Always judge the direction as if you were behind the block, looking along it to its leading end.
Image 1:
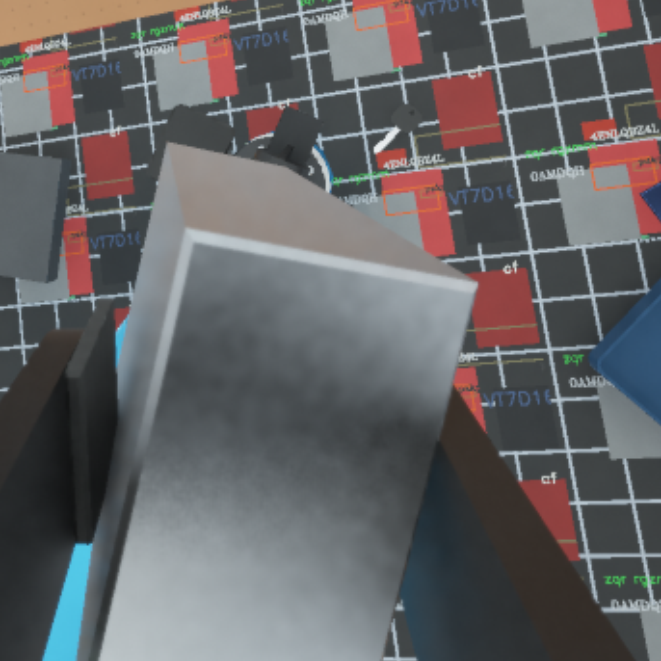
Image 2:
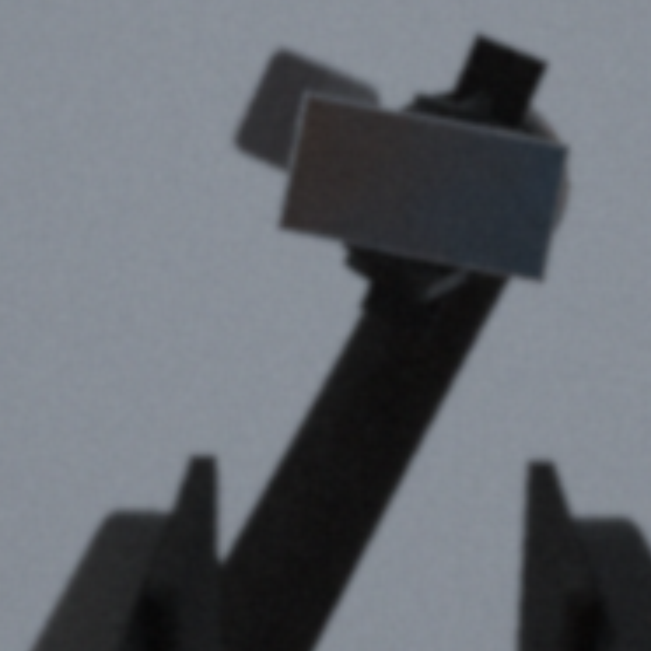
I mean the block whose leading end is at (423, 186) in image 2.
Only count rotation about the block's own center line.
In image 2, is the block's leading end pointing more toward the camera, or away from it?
toward

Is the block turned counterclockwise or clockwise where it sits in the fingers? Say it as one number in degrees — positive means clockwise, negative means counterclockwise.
12

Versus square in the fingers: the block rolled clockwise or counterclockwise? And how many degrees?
12° clockwise

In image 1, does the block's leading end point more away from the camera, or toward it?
away
